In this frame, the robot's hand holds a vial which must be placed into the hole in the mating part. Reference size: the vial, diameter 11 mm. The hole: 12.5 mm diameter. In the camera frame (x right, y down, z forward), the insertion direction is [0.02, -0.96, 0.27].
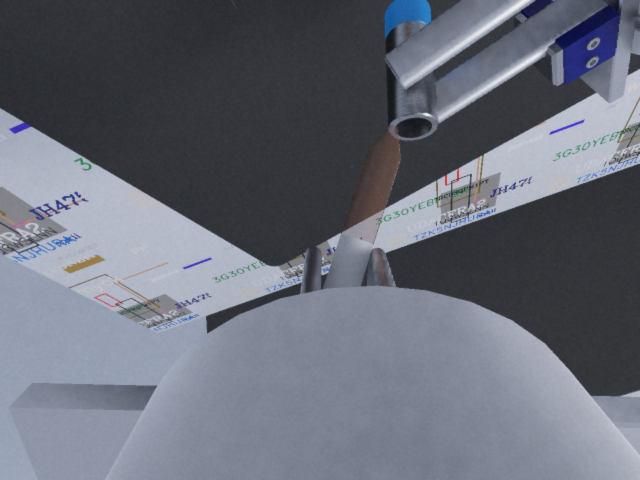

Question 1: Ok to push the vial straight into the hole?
Not yet. Swing the vial's tail end 19 degrees right and 7 degrees closer to the camera, pivoting on its tip. Shift the vial 6.4 mm right and 4.8 mm farther from the camera. Then slide it straight in.
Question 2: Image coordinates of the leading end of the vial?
(393,126)
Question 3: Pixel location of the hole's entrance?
(413,128)
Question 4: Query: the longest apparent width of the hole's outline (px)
38
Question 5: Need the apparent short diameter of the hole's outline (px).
20
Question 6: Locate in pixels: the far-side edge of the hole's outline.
(413,137)
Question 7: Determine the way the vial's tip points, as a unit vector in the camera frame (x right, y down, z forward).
[0.31, -0.95, 0.08]
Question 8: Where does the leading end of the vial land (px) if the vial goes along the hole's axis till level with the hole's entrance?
(393,122)
